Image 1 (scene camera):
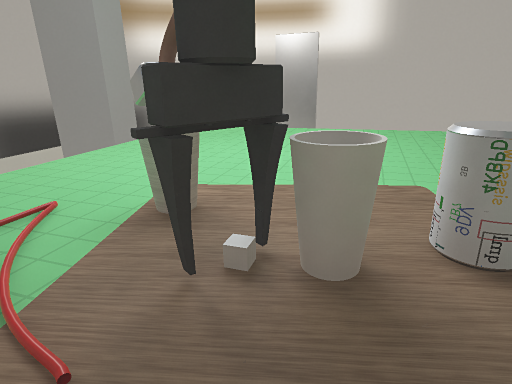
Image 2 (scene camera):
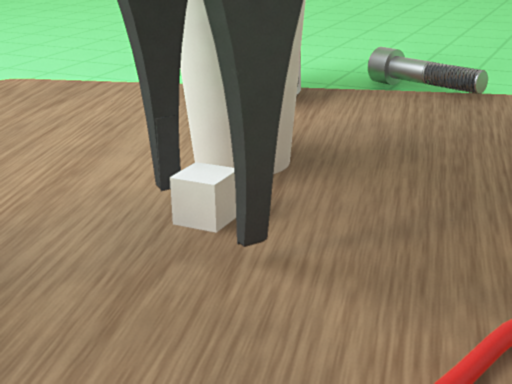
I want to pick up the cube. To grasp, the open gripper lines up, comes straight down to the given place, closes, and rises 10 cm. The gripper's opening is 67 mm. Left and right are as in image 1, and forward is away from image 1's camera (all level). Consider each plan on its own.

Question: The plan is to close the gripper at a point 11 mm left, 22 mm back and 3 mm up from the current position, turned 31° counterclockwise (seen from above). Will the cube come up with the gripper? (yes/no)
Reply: no

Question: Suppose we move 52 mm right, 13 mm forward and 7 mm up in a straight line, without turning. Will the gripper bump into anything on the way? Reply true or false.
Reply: true

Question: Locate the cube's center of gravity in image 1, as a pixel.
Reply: (239, 251)

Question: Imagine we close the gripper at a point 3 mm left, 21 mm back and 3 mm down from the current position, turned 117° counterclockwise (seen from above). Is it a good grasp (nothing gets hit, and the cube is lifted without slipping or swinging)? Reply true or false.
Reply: false

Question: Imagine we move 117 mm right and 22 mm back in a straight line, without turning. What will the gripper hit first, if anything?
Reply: The cup

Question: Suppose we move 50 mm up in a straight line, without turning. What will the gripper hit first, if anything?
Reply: Nothing

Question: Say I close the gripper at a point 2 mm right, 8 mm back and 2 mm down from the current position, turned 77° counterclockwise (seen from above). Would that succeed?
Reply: No
